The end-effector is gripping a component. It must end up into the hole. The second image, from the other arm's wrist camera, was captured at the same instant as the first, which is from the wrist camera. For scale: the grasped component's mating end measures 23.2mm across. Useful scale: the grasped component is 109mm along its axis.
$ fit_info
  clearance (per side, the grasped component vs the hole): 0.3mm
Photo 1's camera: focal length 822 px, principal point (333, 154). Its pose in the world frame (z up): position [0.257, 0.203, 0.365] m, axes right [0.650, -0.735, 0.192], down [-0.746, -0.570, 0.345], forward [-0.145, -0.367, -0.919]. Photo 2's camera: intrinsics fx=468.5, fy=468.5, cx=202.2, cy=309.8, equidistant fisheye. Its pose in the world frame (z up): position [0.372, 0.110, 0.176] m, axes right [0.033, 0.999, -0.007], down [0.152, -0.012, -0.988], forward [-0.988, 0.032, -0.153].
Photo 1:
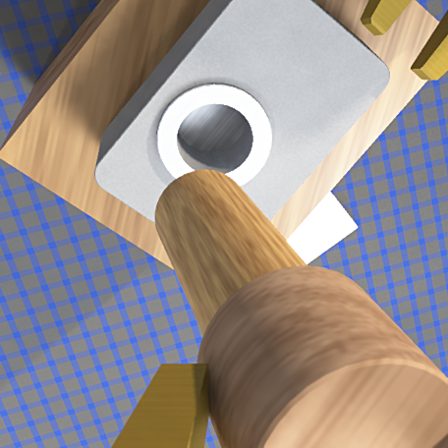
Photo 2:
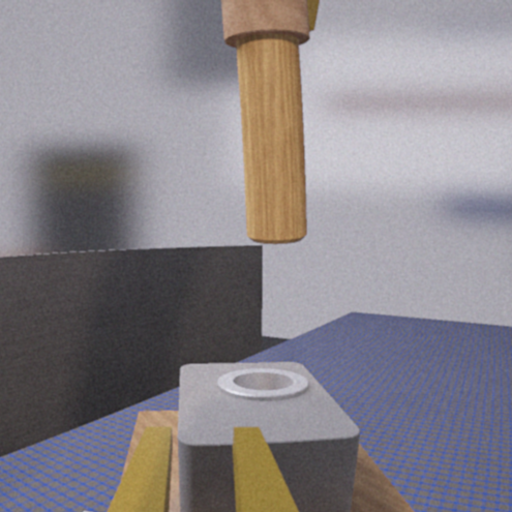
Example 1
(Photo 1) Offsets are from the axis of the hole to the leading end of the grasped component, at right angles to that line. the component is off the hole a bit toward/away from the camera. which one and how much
toward, 0.9 mm

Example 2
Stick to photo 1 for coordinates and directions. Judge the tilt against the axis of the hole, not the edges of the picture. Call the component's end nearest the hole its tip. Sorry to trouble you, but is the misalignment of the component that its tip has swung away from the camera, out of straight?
Yes
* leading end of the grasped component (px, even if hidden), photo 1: (200, 212)
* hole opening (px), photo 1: (215, 140)
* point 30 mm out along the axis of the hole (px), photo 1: (221, 175)
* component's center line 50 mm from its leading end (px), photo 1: (251, 292)
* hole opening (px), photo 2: (263, 380)
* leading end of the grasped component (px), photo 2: (277, 239)
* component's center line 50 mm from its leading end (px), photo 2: (271, 108)
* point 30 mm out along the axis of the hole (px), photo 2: (264, 304)
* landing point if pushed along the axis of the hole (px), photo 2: (274, 377)
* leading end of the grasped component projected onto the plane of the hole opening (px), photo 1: (193, 140)

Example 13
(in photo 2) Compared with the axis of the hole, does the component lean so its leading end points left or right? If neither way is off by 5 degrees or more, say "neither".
neither

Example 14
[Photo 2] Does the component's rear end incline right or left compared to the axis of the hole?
left
